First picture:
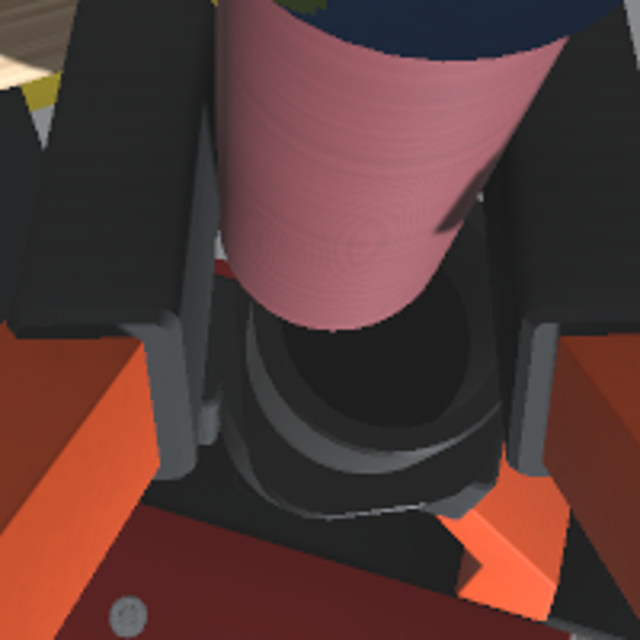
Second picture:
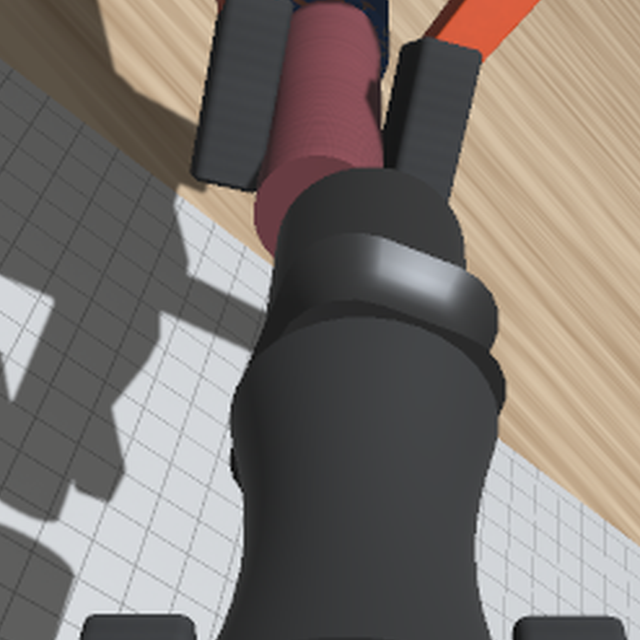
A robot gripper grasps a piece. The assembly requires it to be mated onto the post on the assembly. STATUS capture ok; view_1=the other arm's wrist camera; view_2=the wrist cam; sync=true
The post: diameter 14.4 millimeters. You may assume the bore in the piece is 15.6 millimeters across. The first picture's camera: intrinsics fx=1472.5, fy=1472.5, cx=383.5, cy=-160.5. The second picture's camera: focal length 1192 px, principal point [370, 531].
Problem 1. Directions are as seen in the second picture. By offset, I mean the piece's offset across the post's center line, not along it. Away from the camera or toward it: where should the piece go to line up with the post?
Away from it
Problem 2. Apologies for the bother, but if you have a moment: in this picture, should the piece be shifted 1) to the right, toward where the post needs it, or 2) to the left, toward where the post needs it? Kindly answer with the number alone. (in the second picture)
2
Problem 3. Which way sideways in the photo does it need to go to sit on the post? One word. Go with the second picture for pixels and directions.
left
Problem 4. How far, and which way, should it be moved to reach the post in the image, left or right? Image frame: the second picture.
5.5 mm left
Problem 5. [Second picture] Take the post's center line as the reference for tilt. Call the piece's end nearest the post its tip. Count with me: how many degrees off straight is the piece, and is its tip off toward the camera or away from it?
2 degrees, toward the camera.
